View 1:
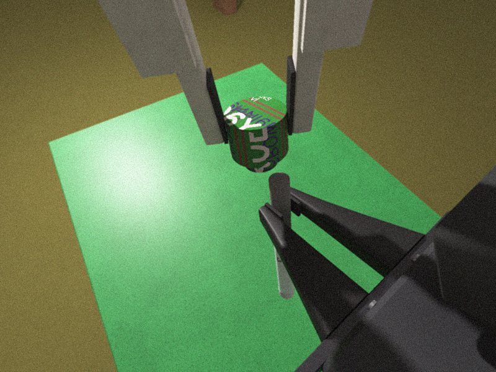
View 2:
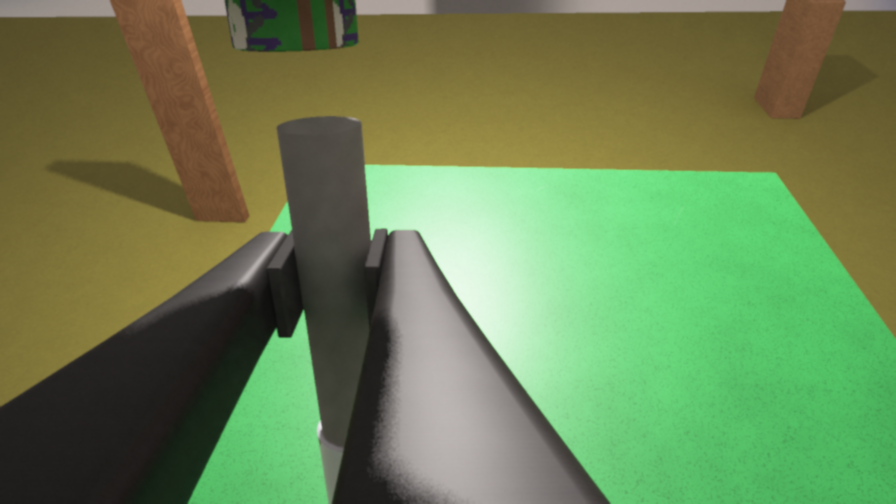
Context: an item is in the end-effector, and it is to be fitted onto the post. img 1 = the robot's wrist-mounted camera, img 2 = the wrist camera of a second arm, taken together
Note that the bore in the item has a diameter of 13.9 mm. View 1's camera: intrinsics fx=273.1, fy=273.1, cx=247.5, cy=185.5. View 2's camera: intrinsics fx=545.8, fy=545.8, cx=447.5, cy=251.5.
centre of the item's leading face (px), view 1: [261, 161]
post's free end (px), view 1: [279, 179]
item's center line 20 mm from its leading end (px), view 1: [257, 133]
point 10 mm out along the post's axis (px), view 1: [278, 166]
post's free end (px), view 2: [319, 124]
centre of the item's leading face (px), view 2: [297, 45]
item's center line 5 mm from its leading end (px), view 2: [293, 12]
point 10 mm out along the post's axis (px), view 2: [311, 56]
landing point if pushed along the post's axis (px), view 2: [305, 112]
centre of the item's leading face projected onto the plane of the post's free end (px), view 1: [262, 175]
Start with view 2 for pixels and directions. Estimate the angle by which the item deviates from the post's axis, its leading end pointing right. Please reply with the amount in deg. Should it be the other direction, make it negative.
0
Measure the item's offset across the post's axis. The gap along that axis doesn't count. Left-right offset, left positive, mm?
2 mm
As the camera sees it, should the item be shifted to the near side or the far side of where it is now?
the near side
